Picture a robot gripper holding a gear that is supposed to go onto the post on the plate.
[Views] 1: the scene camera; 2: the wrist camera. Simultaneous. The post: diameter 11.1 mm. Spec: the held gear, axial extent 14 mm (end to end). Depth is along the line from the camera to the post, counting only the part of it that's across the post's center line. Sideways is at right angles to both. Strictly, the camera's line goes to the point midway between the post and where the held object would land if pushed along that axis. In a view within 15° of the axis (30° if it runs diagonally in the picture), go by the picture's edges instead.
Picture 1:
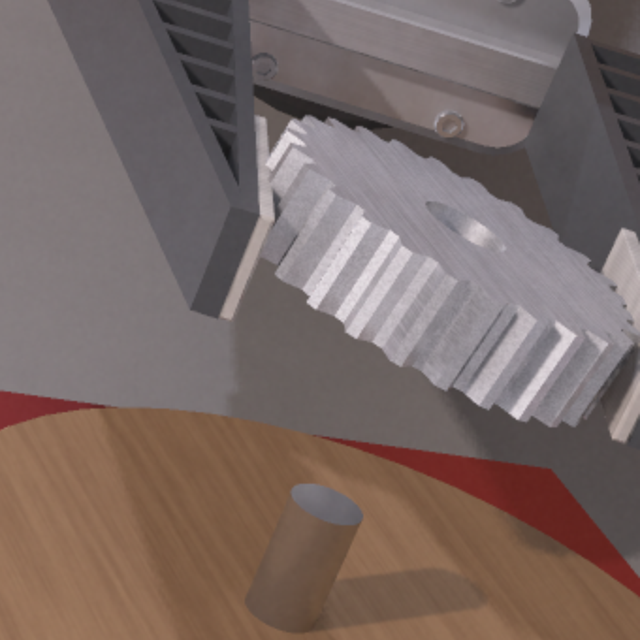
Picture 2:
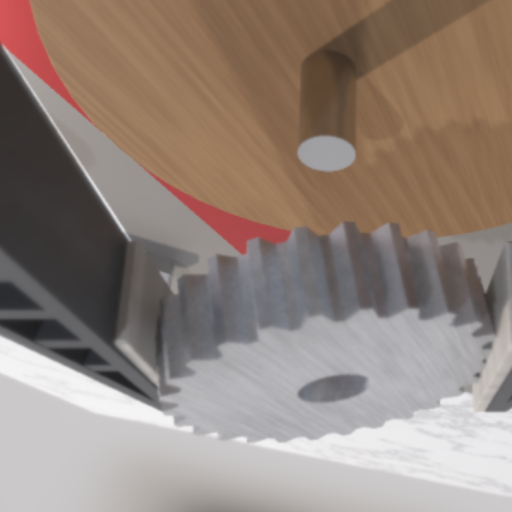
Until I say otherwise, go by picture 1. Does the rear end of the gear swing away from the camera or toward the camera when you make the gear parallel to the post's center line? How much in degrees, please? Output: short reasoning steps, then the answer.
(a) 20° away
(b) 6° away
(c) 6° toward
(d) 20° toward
If it were straight, the gear would be seen about 69° from end-on
It's seen about 75° from end-on
Its rear end leans 75 - 69 = 6° away from the camera, so its leading end points toward the camera
Answer: c

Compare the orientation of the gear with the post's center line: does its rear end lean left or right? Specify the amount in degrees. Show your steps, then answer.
Leading end at [411, 307]
10 mm back along its center line: [450, 249]
If it were straight, that would be at [438, 245]
The difference has a component of 12.0 px right
At about 7.34 px/mm, that's 12.0 / 7.34 = 1.6 mm
Its rear end leans asin(1.6 / 10) = 9° that way, so its leading end points left
Answer: Right, 9°

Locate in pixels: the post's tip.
[327, 504]

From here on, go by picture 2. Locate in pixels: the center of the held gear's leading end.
[321, 316]

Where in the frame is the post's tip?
[326, 154]

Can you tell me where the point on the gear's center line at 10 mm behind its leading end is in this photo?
[330, 368]

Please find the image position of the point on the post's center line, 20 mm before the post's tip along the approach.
[324, 248]

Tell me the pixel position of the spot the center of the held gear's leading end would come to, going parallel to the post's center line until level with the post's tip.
[325, 154]

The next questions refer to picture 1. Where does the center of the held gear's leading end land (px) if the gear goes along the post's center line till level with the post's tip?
[325, 503]

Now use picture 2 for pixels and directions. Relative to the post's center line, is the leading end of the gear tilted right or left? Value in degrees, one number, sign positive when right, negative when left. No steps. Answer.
-10
